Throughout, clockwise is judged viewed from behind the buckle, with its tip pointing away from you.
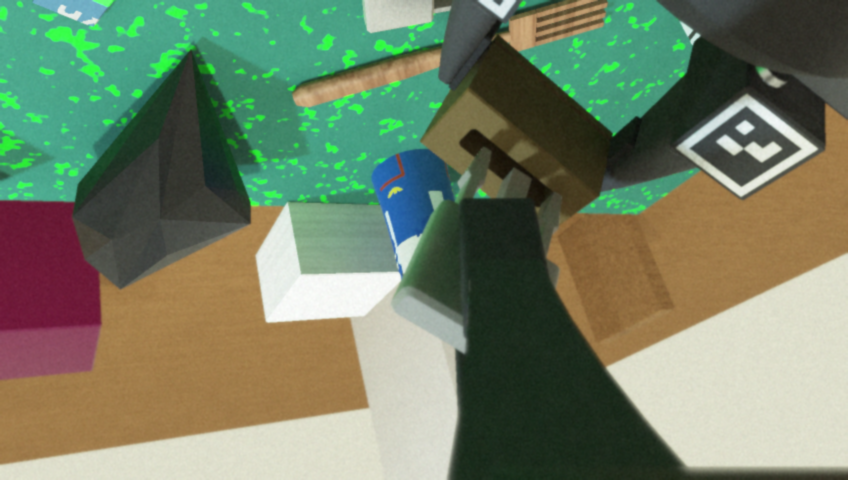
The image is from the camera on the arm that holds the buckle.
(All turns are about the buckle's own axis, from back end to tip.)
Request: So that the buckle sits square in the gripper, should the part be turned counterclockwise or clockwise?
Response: counterclockwise

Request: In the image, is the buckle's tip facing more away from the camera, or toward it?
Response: away
